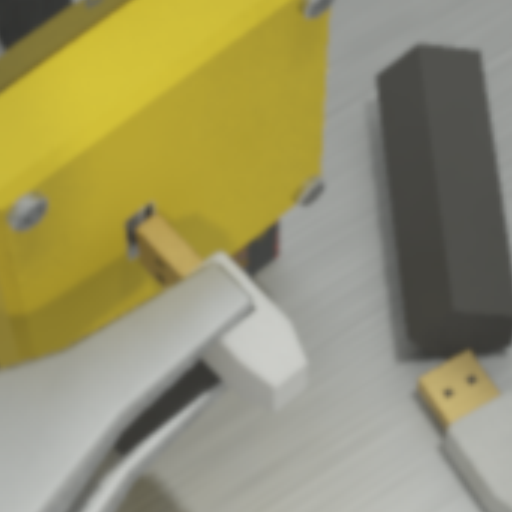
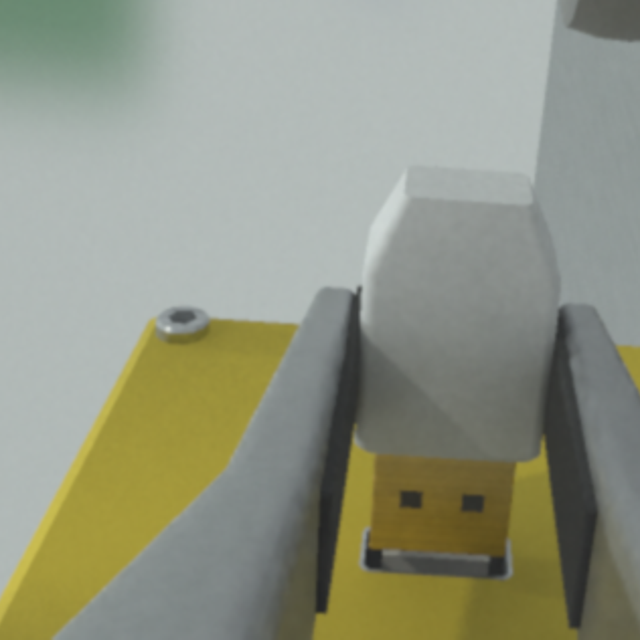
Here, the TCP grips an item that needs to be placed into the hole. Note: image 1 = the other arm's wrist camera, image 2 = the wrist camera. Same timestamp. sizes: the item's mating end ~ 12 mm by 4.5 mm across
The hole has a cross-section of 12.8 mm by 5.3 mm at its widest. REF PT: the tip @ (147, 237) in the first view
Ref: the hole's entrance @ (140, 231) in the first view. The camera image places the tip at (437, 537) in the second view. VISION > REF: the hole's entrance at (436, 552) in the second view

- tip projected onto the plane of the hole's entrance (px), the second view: (436, 551)
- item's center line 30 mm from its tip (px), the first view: (272, 369)
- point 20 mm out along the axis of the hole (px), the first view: (223, 317)
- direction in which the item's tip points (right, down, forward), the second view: [-0.08, 0.93, 0.35]
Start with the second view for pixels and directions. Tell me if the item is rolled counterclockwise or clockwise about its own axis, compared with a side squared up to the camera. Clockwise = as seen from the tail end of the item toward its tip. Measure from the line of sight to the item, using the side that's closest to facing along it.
counterclockwise
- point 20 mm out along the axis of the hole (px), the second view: (453, 359)
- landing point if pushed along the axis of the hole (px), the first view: (141, 230)
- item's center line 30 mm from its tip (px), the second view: (464, 232)
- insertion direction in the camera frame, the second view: [-0.08, 0.93, 0.35]
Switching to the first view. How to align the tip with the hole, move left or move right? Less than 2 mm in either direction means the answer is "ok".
ok
